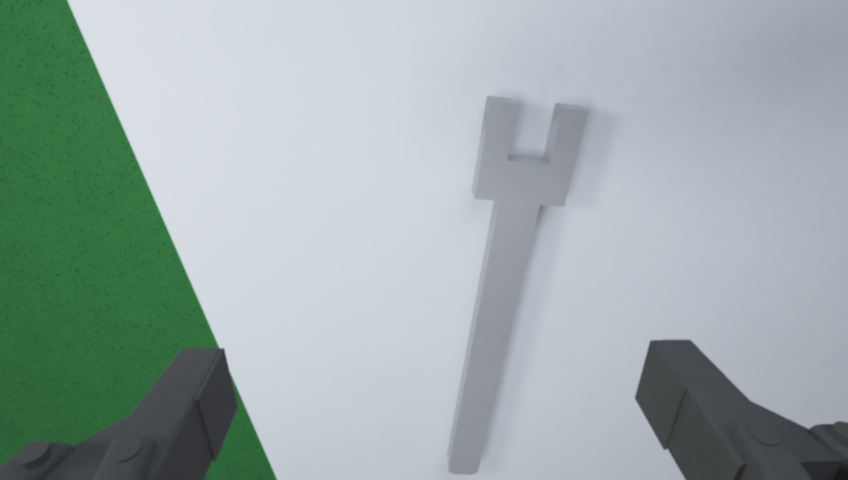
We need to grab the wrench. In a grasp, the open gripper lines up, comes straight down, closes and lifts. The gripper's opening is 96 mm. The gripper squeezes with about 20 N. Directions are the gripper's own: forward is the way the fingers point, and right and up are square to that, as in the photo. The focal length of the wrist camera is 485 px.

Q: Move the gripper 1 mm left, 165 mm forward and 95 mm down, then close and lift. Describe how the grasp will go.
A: A finger hits the wrench on the way in.

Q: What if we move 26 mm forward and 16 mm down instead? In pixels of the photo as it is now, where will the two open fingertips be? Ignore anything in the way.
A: [269, 356] and [592, 350]

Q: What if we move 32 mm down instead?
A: [252, 470] and [617, 461]

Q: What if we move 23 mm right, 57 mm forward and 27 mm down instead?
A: [359, 323] and [621, 319]

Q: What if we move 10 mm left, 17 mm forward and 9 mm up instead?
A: [204, 305] and [581, 300]

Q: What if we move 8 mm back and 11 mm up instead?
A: [209, 366] and [669, 357]

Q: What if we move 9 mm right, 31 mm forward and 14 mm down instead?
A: [303, 340] and [617, 334]
